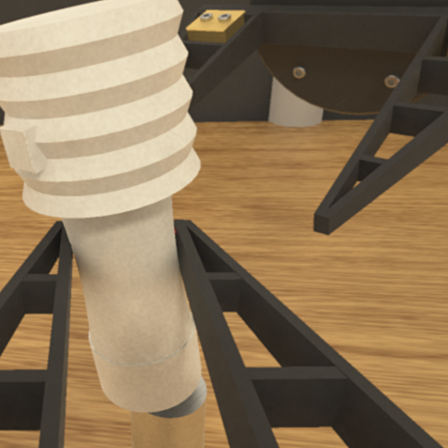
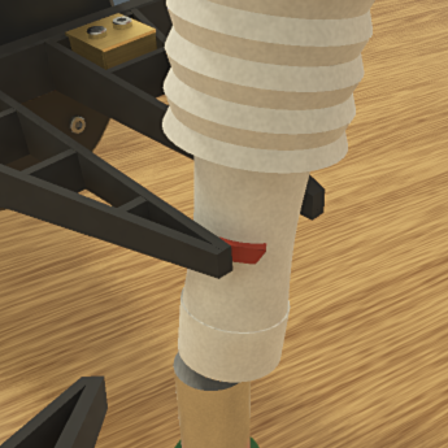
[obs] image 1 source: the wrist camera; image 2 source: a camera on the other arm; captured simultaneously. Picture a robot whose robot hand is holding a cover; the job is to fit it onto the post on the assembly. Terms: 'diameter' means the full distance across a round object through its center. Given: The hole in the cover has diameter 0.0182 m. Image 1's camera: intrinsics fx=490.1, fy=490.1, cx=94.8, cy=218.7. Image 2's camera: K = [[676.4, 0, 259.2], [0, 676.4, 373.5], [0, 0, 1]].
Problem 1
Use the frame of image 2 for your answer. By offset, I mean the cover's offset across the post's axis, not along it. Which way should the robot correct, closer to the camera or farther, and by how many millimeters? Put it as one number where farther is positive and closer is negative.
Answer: -1 mm

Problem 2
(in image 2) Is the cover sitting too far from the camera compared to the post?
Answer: Yes

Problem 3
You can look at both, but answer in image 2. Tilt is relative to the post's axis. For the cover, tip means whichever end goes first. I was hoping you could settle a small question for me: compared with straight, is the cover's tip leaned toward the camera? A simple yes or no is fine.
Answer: Yes

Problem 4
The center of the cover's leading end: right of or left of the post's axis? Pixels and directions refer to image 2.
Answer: right

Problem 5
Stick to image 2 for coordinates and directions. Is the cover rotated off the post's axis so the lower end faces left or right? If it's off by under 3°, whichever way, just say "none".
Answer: left

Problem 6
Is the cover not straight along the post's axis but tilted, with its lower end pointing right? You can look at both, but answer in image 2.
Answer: no
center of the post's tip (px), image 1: (167, 387)
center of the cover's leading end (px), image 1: (150, 372)
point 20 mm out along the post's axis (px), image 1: (167, 316)
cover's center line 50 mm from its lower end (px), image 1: (108, 169)
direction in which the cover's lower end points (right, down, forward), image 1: [0.20, 0.88, 0.44]
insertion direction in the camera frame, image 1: [0.06, 0.89, 0.45]
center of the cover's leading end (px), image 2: (229, 349)
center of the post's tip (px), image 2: (212, 362)
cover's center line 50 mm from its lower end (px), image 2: (256, 126)
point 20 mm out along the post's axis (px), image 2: (209, 292)
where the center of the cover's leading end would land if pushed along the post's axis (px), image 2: (229, 358)
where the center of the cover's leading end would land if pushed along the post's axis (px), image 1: (150, 382)

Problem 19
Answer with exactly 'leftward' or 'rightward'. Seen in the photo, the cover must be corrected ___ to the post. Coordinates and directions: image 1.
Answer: rightward

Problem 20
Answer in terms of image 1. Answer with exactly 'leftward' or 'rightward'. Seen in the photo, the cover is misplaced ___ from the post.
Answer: leftward
